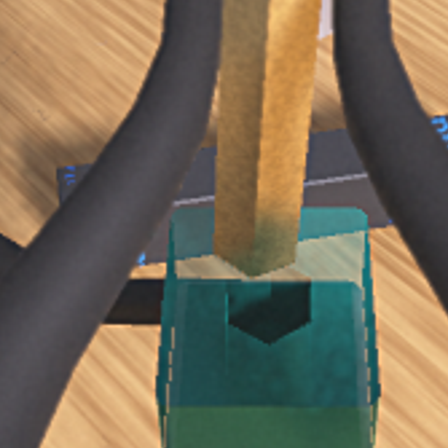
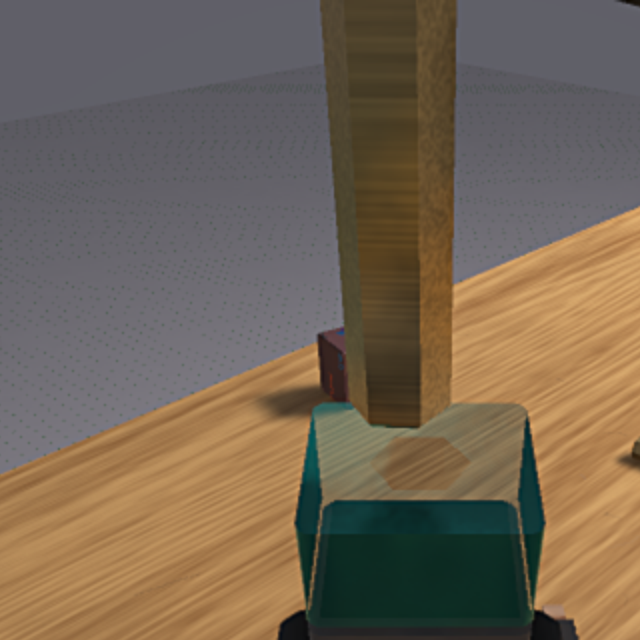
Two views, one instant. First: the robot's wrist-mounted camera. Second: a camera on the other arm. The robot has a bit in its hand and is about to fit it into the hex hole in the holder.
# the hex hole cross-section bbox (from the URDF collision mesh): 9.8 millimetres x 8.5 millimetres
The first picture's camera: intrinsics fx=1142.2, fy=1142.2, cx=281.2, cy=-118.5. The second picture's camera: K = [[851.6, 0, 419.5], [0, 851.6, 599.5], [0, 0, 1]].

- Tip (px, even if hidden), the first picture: [256, 242]
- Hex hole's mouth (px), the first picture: [268, 299]
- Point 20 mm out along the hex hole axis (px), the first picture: [267, 166]
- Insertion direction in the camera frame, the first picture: [0.00, 0.81, 0.59]
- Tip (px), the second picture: [400, 408]
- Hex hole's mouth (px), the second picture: [420, 462]
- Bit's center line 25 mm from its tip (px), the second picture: [390, 86]
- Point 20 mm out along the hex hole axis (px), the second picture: [420, 255]
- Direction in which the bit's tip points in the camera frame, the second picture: [0.01, 0.74, 0.67]
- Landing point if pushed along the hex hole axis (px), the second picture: [401, 469]
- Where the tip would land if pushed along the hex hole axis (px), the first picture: [257, 283]
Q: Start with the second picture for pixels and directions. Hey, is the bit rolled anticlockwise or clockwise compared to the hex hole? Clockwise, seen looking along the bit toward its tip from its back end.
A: Clockwise
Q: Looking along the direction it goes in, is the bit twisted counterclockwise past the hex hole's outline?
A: No.
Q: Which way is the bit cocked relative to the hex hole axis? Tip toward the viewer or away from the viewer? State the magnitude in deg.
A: Toward, 3°
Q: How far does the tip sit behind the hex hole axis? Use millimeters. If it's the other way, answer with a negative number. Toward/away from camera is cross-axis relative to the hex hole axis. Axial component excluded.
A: -1.1
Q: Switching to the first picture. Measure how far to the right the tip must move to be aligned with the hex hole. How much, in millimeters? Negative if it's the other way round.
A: 1.1
